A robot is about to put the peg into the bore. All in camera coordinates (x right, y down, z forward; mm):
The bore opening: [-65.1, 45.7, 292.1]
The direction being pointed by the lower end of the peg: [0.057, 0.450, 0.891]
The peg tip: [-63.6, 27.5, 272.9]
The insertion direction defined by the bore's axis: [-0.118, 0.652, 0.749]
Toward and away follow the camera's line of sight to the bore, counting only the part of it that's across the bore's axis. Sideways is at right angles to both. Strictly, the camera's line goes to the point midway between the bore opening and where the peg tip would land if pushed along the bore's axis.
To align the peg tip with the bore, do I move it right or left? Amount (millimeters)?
Right, 1.3 mm

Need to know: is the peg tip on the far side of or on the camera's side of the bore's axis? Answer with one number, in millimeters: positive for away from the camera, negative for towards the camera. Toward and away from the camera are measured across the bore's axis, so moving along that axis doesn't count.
1.4

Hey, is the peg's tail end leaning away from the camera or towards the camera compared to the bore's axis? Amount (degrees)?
Towards, 11.9°

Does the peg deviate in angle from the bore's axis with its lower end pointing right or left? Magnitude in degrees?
Right, 12.7°
